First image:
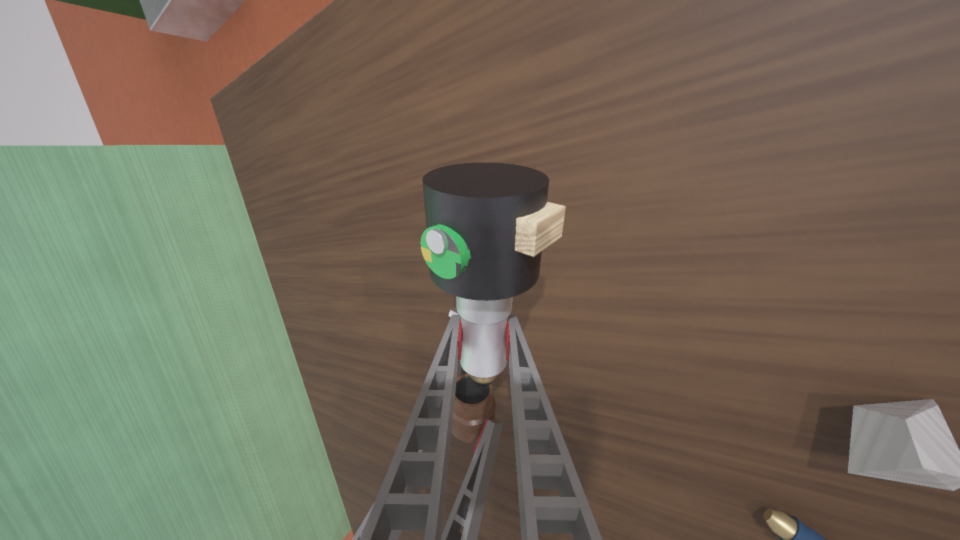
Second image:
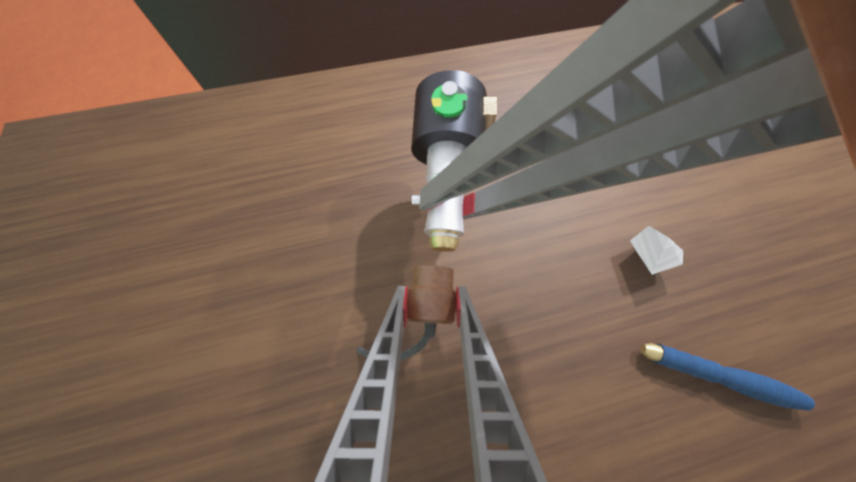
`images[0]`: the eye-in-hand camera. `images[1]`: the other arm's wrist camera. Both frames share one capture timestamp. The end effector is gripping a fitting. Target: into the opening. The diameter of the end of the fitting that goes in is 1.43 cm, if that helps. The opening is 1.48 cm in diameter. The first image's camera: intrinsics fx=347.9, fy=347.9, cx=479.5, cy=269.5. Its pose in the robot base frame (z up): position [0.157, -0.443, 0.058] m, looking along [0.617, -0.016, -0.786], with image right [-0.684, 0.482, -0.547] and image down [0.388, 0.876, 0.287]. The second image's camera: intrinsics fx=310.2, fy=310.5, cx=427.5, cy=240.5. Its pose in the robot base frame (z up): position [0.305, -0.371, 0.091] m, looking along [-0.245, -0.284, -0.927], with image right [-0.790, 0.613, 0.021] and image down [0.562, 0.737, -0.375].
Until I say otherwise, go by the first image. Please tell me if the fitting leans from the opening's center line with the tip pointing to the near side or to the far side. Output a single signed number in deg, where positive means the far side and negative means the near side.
0.0
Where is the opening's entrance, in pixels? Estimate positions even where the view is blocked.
(471, 389)
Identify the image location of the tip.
(483, 372)
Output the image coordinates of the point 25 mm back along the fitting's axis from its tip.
(483, 327)
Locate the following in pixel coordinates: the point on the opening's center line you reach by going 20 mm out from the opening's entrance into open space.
(471, 355)
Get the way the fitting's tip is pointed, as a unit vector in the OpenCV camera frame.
[0.00, 0.86, 0.51]
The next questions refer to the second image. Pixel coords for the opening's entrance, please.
(433, 268)
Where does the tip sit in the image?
(443, 249)
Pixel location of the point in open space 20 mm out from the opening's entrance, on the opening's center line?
(435, 227)
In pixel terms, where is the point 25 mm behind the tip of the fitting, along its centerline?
(445, 200)
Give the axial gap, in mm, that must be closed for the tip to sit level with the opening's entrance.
10 mm
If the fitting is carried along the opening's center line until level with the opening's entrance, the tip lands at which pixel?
(442, 270)
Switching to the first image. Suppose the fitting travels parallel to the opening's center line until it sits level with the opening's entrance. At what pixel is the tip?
(483, 389)
